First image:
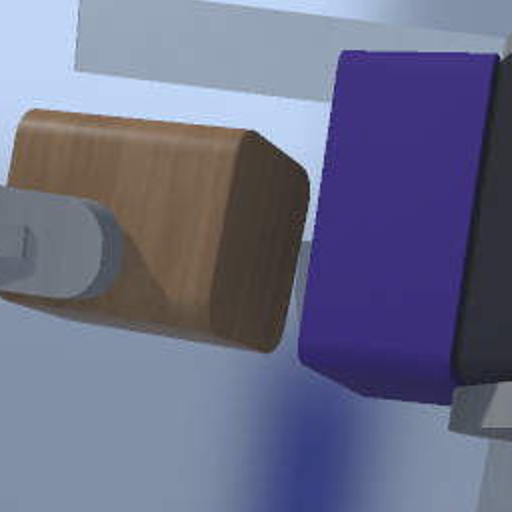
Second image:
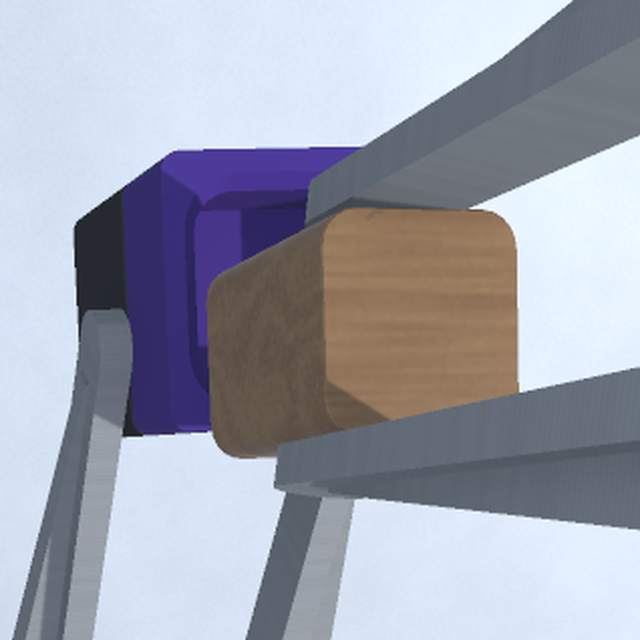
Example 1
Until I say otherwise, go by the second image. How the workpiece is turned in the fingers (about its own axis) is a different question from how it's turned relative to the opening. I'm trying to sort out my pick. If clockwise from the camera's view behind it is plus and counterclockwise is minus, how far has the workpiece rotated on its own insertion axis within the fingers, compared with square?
-9°
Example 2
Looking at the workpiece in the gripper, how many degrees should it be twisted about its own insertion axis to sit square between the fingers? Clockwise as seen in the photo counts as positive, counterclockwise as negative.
9°
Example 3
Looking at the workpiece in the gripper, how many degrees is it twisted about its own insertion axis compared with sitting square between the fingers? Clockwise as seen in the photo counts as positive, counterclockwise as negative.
-9°
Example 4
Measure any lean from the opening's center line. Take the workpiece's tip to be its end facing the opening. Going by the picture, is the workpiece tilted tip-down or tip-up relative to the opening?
tip-down
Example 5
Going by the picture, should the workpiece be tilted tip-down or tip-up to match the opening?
tip-up
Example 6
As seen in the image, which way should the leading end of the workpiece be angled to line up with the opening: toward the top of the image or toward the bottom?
top
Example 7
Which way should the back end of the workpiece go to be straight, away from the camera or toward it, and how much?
Toward the camera, 5 degrees.
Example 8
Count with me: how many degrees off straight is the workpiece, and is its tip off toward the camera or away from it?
5 degrees, toward the camera.
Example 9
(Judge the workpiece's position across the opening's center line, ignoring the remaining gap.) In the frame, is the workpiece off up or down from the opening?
down
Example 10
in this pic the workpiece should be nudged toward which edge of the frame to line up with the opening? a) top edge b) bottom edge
a
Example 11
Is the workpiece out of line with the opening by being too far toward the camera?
Yes
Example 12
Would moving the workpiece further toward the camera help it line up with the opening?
No
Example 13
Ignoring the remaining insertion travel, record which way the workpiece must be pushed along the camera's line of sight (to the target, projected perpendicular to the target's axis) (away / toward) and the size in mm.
Away, 5 mm
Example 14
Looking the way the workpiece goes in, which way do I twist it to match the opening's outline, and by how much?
Counterclockwise, 2°
